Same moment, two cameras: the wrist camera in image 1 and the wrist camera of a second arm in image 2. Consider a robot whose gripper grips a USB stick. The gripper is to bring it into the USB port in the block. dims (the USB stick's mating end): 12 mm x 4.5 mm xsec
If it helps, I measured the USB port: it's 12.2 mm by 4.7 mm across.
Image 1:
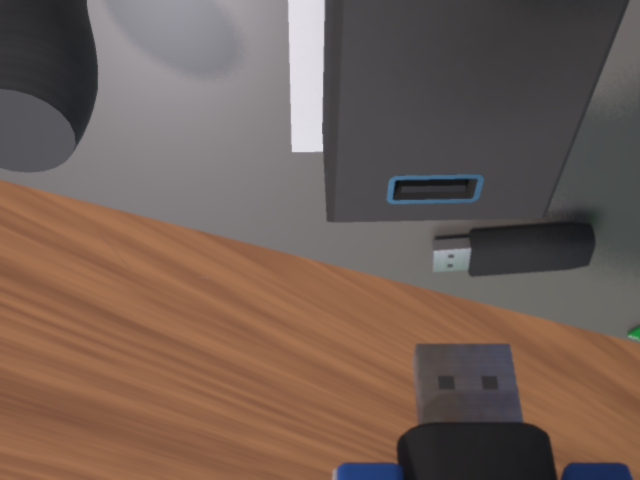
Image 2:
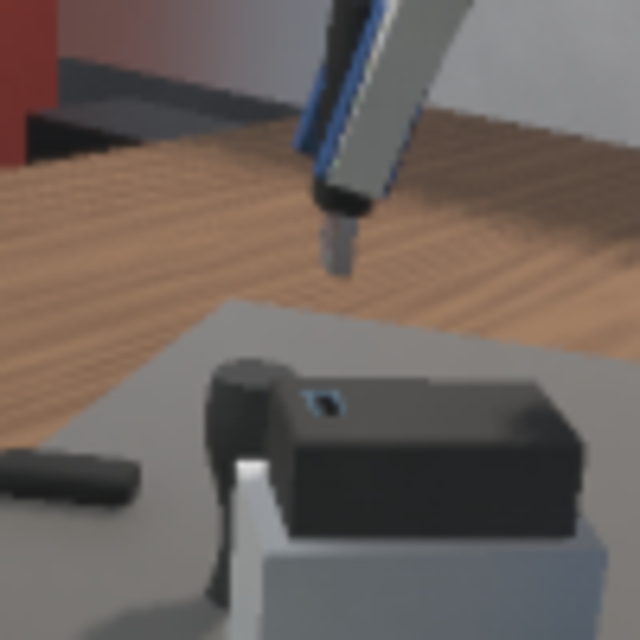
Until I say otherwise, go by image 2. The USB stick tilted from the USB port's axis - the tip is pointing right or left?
left
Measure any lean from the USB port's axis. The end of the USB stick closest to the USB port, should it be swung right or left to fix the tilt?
It should be swung right.
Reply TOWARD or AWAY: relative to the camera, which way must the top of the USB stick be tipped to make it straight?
TOWARD
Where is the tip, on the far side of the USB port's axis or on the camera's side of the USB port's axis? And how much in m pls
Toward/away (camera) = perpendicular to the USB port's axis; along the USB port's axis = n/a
0.0000 m
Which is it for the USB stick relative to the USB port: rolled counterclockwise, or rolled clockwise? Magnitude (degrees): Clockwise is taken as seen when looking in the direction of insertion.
counterclockwise, 0.6°
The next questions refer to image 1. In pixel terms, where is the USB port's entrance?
(434, 189)
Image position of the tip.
(460, 351)
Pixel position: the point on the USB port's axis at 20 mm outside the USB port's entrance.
(452, 304)
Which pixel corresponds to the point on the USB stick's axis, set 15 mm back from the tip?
(474, 463)
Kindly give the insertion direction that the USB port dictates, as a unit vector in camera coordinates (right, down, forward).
[-0.04, -0.81, 0.59]
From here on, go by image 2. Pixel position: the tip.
(335, 269)
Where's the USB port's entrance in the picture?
(325, 403)
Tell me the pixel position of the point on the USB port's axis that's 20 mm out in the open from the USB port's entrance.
(332, 305)
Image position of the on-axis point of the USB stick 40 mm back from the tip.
(357, 55)
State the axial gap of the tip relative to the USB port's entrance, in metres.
0.0271 m
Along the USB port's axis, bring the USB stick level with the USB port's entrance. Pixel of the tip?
(325, 403)
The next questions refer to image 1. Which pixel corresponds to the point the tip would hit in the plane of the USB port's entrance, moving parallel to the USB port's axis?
(434, 189)
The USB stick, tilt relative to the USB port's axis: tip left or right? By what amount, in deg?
right, 1.5°
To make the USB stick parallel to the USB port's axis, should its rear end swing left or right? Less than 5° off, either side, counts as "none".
none
